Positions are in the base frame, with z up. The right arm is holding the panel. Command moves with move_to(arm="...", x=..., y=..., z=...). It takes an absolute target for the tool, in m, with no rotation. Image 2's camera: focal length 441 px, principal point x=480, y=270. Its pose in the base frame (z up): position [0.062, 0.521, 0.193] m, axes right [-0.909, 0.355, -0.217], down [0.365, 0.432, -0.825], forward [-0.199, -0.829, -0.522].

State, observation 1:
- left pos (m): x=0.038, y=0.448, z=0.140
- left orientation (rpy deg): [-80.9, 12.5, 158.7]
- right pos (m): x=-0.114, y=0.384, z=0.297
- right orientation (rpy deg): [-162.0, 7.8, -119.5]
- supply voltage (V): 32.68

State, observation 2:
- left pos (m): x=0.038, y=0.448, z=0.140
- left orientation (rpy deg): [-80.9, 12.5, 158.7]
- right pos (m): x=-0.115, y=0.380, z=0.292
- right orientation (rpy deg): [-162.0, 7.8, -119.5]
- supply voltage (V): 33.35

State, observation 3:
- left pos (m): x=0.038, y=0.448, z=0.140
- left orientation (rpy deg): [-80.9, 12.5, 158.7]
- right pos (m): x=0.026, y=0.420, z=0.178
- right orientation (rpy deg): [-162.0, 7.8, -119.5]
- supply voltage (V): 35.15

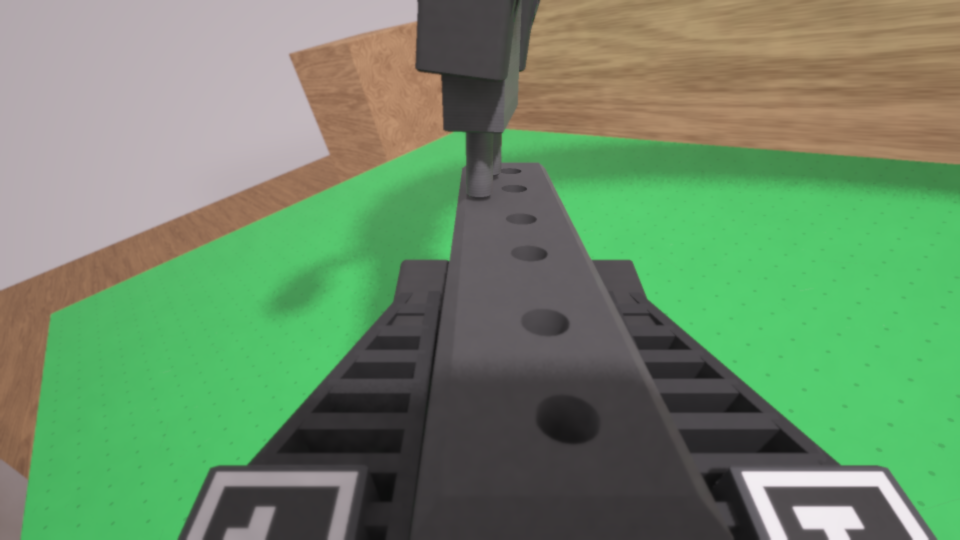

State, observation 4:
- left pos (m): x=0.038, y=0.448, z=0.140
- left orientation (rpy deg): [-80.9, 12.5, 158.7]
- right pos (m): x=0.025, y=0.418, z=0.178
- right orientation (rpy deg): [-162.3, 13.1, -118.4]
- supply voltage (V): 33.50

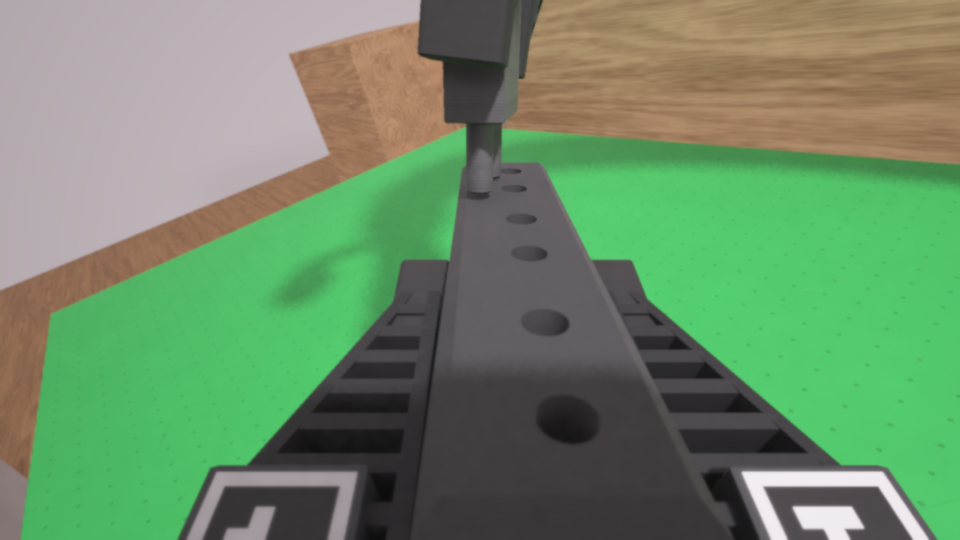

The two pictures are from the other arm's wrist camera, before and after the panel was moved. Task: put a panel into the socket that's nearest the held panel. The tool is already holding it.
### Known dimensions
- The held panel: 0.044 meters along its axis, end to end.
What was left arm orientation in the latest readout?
[-80.9, 12.5, 158.7]
